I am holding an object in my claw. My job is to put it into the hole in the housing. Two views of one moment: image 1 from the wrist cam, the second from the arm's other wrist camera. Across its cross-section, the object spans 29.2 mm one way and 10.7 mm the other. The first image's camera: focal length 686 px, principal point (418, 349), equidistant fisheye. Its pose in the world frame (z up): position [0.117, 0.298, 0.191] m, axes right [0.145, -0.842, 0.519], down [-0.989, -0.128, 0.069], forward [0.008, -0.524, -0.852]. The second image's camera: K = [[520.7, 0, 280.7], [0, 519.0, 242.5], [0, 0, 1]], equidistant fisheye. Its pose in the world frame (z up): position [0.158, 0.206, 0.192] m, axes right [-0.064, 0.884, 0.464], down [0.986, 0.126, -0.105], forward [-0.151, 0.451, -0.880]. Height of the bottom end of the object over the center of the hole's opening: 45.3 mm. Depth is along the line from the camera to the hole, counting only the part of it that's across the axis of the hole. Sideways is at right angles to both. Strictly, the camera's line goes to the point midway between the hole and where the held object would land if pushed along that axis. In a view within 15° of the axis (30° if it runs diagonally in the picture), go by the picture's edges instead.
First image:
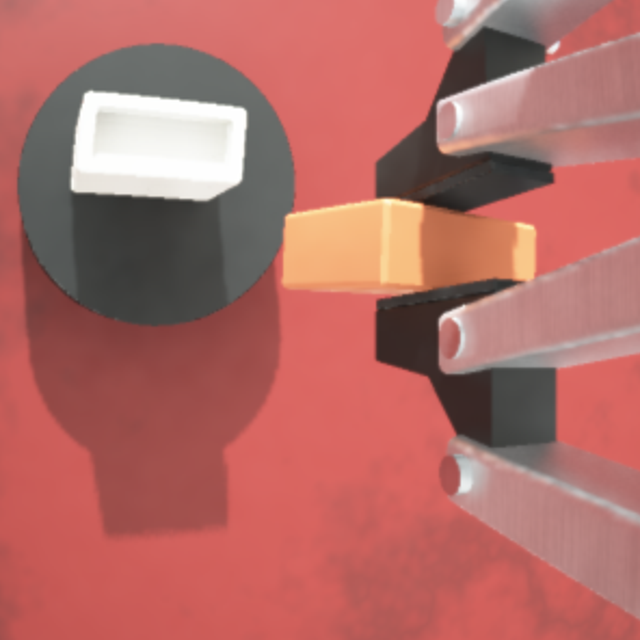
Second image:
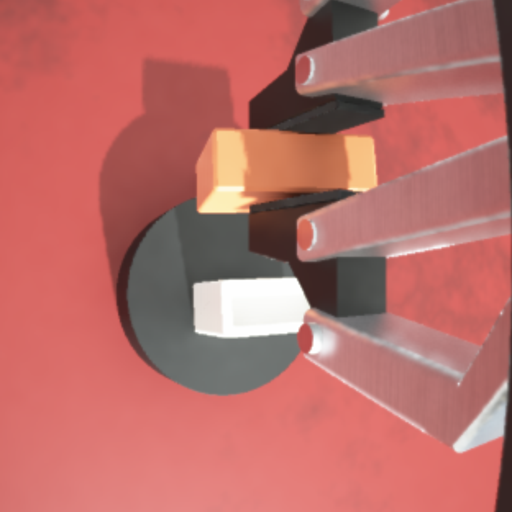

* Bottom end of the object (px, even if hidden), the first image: (361, 258)
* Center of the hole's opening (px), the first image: (163, 137)
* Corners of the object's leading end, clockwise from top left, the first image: (286, 219), (427, 237), (425, 292), (283, 284)
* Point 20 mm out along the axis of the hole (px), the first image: (183, 113)
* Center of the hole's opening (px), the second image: (277, 306)
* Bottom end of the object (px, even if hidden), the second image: (265, 187)
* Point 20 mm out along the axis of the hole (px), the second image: (310, 306)
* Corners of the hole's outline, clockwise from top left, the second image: (230, 289), (317, 285), (319, 321), (232, 327)
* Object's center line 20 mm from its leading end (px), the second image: (293, 164)
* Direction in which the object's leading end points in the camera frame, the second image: [-0.28, 0.10, 0.96]
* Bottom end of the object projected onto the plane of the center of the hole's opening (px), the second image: (196, 218)
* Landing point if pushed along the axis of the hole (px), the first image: (267, 269)
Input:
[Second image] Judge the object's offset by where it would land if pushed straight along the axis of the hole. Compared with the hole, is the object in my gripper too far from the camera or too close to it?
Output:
It's too close to the camera.
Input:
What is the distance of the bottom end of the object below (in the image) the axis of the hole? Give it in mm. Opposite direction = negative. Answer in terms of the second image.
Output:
-30
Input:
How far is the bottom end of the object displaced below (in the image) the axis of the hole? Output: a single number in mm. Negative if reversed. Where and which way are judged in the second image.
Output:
-30
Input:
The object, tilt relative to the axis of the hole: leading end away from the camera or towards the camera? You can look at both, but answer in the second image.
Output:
Away
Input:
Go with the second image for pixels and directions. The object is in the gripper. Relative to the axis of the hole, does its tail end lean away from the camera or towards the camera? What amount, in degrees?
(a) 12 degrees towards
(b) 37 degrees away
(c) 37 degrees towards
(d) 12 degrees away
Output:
a
